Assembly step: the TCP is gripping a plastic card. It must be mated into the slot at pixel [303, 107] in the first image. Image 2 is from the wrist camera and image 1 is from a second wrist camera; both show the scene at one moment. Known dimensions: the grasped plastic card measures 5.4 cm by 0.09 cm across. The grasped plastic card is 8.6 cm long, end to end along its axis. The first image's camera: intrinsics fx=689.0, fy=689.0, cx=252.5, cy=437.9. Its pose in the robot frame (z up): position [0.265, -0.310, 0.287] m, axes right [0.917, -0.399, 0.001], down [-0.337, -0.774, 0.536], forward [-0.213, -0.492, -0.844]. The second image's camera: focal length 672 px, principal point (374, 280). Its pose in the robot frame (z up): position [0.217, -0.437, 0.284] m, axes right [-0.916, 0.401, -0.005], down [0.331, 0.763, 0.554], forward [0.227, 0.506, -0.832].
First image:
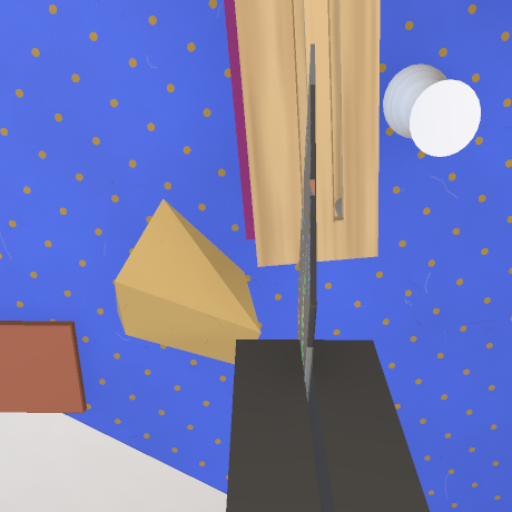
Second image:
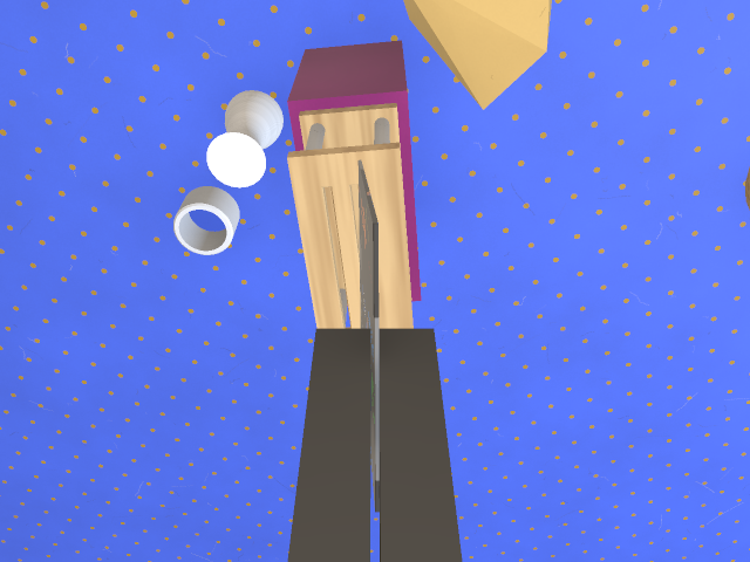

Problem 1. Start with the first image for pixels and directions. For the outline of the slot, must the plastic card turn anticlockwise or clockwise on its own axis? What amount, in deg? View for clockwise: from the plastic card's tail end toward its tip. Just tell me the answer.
anticlockwise, 5°
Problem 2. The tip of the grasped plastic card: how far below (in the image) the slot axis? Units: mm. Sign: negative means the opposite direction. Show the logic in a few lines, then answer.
Tip at (305, 167), slot at (303, 107)
Gap along the axis ≈ 11.6 mm
Pushed straight in, it lands at (302, 158)
Its miss has a component of 50.6 px toward the bottom of the picture
Scale that way ≈ 4.4 px/mm
Offset = 50.6 / 4.4 = 11.5 mm
Final answer: 11.5
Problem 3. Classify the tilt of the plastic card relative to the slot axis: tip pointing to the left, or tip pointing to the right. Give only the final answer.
right
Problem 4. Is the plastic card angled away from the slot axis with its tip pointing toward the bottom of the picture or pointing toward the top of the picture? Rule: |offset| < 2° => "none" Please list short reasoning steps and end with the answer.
Tip at (305, 167)
50 mm back along its center line: (304, 300)
If it were straight, that would be at (324, 226)
The difference has a component of 77.8 px toward the bottom of the picture
At about 5.4 px/mm, that's 77.8 / 5.4 = 14.4 mm
Its tail end leans asin(14.4 / 50) = 17° that way, so its tip points toward the top of the picture
Final answer: up
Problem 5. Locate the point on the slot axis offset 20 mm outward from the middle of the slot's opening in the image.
(309, 119)
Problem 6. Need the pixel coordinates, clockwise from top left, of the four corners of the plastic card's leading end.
(310, 50), (314, 50), (302, 260), (299, 260)
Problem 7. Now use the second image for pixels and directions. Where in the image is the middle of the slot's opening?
(363, 264)
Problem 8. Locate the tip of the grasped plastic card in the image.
(361, 252)
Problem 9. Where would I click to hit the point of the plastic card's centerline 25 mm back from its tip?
(364, 276)
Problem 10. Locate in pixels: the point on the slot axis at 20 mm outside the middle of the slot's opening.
(361, 301)
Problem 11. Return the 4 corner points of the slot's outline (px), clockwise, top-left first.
(349, 186), (357, 185), (374, 332), (368, 333)
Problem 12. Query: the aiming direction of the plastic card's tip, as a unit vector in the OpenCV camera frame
[-0.05, -0.29, 0.96]
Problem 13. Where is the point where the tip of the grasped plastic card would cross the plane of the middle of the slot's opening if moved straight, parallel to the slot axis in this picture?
(361, 233)
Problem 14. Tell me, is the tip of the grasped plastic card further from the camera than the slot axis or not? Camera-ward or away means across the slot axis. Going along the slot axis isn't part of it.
no
